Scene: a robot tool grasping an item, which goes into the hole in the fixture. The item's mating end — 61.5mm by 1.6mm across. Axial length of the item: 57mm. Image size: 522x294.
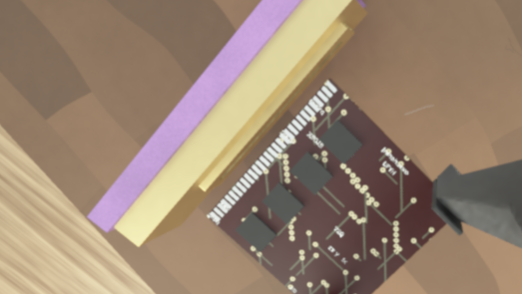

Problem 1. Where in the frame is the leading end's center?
[266, 149]
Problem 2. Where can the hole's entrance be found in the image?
[278, 113]
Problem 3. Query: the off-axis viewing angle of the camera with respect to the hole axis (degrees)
78 degrees
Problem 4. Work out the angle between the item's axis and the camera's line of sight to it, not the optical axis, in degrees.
77 degrees
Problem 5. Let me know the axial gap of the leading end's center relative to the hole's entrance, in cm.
0.61 cm
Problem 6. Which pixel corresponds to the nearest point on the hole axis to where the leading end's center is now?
[292, 127]
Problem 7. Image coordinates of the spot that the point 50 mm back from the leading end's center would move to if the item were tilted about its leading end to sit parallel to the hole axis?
[380, 254]
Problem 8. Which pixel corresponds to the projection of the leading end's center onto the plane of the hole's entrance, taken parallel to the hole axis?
[250, 135]
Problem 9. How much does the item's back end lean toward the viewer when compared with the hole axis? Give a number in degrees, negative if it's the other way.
3
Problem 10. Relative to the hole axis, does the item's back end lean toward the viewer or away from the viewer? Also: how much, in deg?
Toward, 3 degrees
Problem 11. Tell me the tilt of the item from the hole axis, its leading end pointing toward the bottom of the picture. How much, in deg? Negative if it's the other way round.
-1
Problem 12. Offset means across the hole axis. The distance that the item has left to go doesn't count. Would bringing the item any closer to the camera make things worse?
Yes
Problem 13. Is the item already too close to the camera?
Yes
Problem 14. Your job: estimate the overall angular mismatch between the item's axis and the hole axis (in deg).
3 degrees
